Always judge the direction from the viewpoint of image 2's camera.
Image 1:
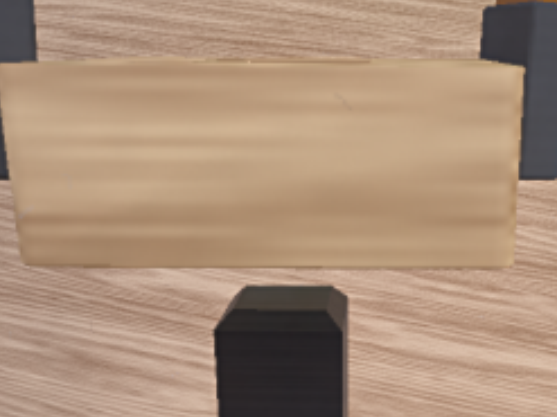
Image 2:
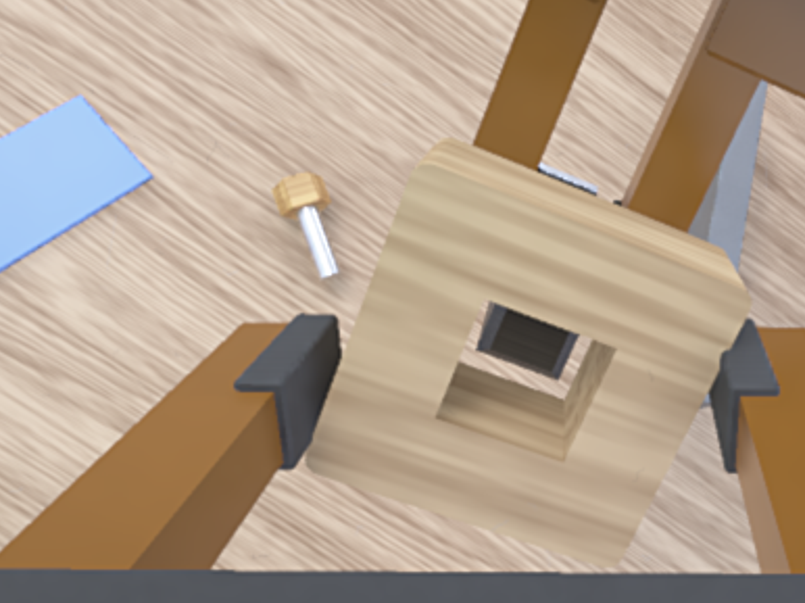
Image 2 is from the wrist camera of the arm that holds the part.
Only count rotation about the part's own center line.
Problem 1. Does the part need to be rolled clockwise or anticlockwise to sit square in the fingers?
anticlockwise
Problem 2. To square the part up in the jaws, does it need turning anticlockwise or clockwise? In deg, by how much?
anticlockwise, 23°
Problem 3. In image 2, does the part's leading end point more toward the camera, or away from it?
away
